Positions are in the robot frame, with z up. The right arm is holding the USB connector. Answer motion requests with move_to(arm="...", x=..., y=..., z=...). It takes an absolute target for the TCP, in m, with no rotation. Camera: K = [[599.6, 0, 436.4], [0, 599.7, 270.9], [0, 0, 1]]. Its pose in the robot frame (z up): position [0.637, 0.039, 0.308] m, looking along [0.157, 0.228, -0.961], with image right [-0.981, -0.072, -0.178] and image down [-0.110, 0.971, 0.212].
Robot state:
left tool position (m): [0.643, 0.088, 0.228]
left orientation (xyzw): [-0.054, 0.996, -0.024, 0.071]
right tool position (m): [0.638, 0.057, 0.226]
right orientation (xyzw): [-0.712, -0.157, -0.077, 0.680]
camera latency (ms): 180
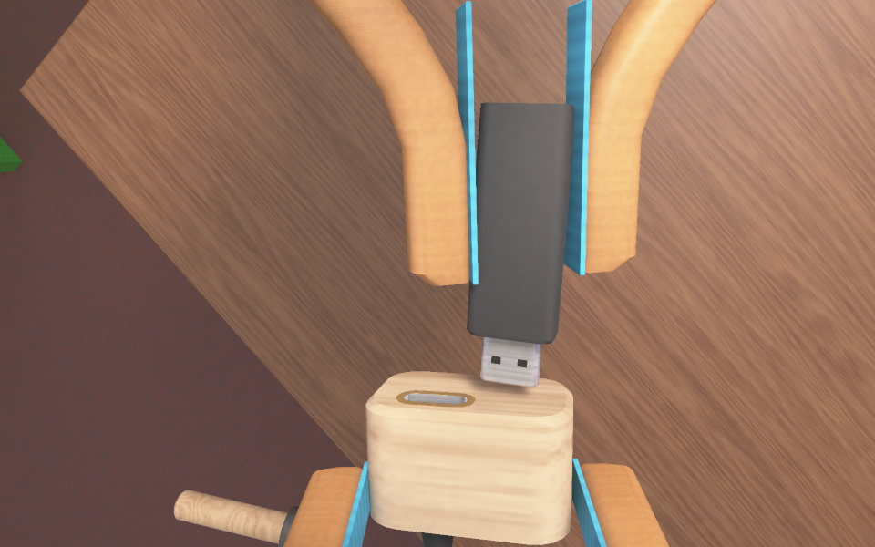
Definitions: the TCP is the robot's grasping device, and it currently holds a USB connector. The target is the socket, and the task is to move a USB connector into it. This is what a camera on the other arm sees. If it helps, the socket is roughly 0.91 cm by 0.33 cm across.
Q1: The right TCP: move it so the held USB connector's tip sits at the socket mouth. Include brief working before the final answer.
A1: Now at [0.638, 0.057, 0.226]
Move by [0.010, 0.003, 0.002]
x: 0.638 + 0.010 = 0.648
y: 0.057 + 0.003 = 0.060
z: 0.226 + 0.002 = 0.228
Answer: move_to(arm="right", x=0.648, y=0.060, z=0.228)
